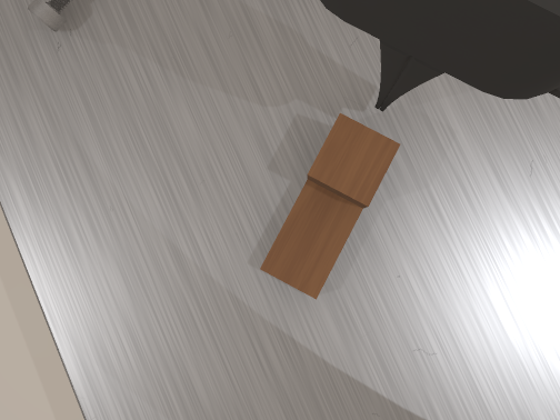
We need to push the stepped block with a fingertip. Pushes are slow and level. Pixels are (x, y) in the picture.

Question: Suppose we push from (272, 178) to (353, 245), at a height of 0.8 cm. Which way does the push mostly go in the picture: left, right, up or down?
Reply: right

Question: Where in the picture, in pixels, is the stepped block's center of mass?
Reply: (336, 191)

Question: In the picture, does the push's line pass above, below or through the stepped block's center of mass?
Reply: Below it

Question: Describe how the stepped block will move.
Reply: It slides, and turns counterclockwise by about 50° (seen from above).
